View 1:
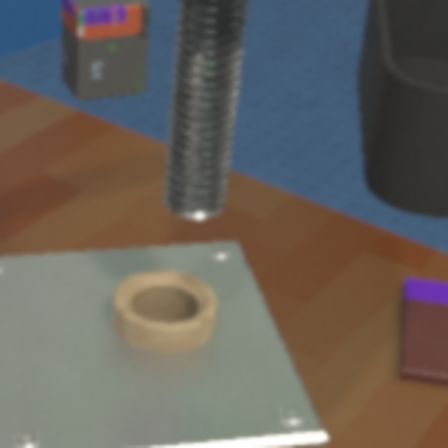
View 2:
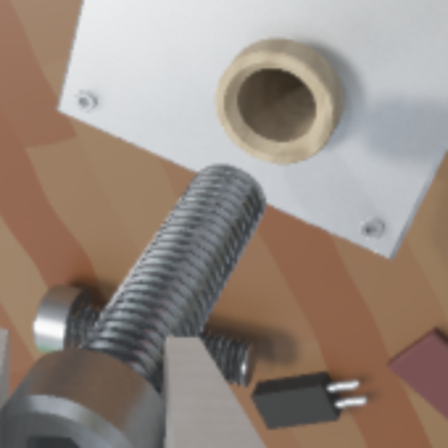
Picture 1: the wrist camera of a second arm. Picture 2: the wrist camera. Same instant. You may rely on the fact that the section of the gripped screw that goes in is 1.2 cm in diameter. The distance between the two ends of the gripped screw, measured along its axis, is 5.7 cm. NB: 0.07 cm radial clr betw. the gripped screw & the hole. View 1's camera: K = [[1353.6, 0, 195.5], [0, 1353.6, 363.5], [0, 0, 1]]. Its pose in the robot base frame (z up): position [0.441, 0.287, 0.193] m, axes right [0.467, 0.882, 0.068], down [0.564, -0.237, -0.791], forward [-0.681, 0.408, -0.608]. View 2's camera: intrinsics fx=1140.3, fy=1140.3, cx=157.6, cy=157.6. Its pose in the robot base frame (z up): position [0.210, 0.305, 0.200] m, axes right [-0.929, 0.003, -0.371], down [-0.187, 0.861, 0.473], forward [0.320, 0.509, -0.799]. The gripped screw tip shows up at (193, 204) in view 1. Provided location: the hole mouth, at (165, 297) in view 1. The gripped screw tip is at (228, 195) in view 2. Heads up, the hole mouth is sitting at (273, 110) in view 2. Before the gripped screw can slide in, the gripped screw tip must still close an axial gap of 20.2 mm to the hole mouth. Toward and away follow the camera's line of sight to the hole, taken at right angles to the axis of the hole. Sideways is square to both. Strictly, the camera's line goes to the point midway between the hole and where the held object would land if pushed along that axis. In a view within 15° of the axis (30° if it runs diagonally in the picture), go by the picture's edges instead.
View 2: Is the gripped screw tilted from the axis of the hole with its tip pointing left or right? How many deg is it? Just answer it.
Left, 1°
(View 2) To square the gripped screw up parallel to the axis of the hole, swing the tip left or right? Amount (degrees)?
Right, 1°
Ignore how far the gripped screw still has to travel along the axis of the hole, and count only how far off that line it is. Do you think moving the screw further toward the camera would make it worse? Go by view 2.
No
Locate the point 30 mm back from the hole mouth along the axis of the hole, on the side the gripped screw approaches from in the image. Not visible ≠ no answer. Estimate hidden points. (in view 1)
(174, 160)
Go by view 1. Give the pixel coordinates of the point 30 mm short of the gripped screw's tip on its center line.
(208, 52)
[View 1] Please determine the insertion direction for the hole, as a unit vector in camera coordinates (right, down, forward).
[-0.07, 0.79, 0.61]
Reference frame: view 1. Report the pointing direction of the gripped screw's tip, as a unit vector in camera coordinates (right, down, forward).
[-0.09, 0.80, 0.59]
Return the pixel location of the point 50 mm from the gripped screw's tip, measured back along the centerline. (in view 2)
(89, 426)
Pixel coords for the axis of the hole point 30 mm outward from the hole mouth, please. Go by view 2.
(210, 205)
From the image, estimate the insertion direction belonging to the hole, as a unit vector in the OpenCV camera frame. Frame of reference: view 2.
[0.37, -0.47, 0.80]
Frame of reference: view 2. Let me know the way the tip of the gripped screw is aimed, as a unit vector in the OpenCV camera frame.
[0.36, -0.50, 0.79]
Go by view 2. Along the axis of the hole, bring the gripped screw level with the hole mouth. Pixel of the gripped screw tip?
(269, 133)
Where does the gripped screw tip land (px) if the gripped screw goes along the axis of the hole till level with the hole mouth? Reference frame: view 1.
(186, 294)
